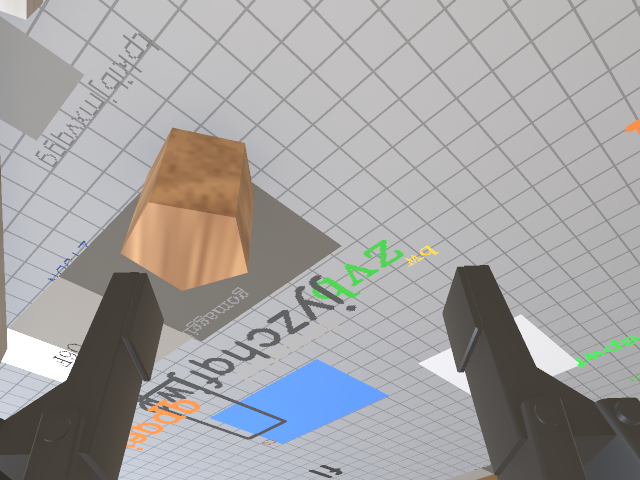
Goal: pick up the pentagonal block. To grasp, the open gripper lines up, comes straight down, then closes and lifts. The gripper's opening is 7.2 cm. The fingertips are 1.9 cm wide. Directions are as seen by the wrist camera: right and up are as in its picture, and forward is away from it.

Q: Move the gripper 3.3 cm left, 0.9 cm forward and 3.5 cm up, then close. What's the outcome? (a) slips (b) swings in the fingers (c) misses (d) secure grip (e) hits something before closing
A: d

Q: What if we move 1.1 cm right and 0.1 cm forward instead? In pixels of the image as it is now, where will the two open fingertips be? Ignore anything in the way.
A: (203, 296) and (493, 290)

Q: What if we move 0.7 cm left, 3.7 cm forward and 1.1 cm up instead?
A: (172, 248) and (396, 244)
